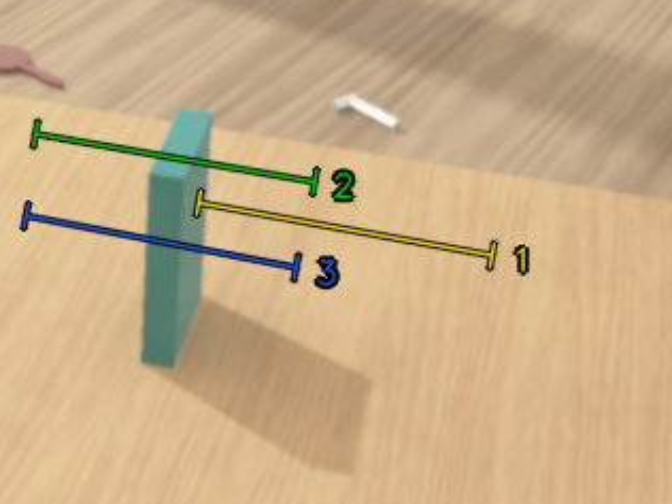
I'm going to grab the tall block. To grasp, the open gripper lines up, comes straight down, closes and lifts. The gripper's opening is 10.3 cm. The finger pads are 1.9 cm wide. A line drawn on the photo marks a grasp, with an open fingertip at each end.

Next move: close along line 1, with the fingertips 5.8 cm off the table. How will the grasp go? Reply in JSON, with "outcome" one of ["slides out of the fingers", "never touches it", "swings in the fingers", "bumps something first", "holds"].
{"outcome": "bumps something first"}
